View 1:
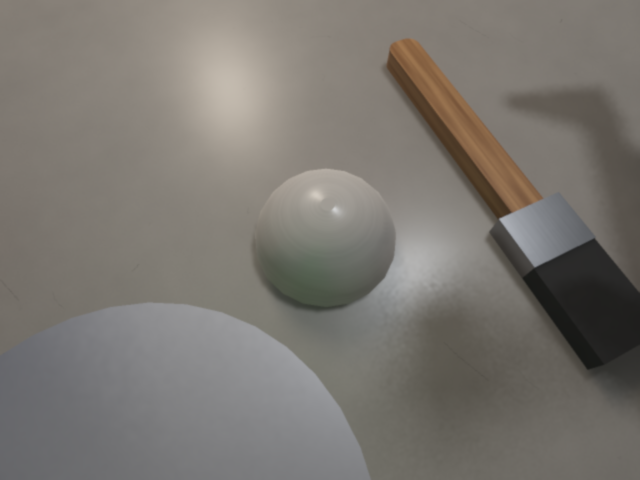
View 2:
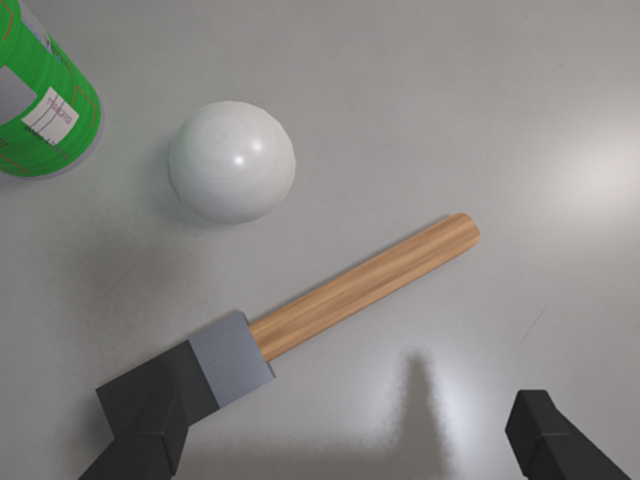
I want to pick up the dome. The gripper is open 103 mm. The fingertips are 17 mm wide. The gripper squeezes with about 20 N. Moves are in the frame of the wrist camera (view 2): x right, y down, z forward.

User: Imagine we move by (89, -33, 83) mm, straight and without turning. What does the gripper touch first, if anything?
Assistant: The paintbrush

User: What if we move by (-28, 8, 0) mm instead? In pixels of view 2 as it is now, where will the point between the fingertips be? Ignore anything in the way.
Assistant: (261, 435)

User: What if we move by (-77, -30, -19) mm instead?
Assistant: (68, 329)
